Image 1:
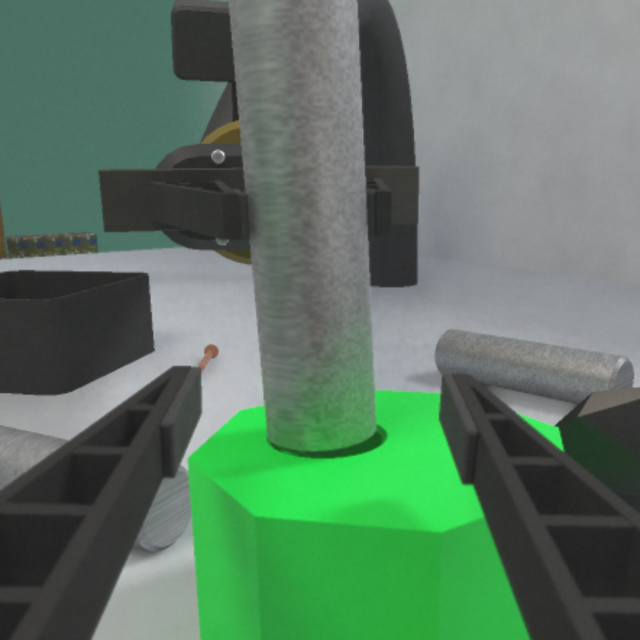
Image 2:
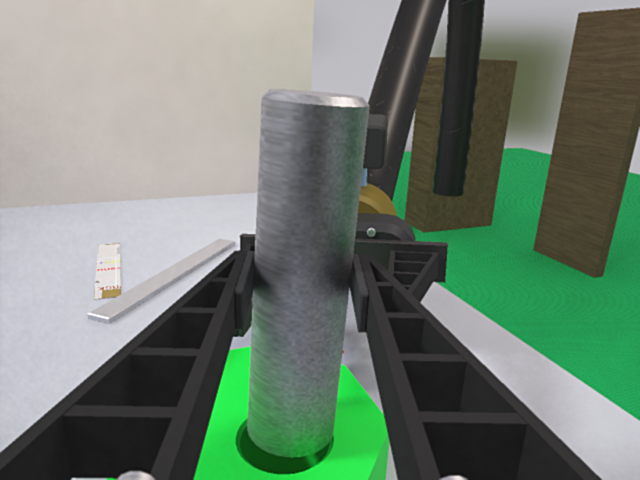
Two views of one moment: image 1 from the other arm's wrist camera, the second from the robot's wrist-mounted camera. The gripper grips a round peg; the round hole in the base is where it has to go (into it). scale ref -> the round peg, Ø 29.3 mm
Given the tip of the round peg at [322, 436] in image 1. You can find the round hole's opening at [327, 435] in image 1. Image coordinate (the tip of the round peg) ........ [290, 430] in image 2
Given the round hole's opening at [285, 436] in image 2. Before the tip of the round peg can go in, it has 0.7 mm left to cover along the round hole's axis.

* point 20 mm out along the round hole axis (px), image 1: [325, 364]
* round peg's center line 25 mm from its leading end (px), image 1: [316, 345]
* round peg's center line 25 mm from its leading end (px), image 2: [295, 367]
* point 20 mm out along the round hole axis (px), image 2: [286, 386]
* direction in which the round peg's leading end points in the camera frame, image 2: [-0.08, 0.94, 0.32]
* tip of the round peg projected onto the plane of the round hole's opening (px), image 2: [290, 432]
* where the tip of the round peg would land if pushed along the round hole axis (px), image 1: [322, 438]
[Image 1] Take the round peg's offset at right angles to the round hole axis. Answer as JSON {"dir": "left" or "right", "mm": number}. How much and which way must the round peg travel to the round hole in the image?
{"dir": "right", "mm": 1}
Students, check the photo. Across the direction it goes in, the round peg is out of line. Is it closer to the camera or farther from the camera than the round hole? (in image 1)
Closer
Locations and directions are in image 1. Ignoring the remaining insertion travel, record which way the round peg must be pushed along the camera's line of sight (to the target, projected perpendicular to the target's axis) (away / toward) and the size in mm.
Away, 3 mm
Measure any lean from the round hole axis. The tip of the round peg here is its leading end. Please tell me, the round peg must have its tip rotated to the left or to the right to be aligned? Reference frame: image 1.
To the left.
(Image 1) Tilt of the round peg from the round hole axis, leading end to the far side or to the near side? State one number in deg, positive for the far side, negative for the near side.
1
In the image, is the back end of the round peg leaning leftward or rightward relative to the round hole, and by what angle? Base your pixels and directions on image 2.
Rightward, 3°
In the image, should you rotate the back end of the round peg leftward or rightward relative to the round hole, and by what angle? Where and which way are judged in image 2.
Leftward, 3°
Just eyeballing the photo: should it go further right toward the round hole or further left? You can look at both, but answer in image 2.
It should go further left.
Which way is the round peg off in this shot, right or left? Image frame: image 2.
It's off to the right.
